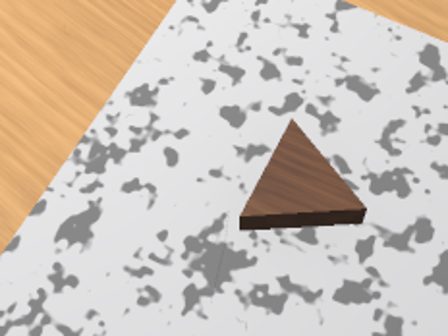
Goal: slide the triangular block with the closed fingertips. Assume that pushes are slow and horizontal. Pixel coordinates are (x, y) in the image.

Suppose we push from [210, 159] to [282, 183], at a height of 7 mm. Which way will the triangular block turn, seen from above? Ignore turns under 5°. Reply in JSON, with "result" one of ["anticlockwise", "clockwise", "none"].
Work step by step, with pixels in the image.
In the image, it goes mostly right.
The center of mass is at [298, 187].
The push's line passes through the center of mass.
Pushing right, through the center of mass, slides it with almost no turn.
Answer: {"result": "none"}
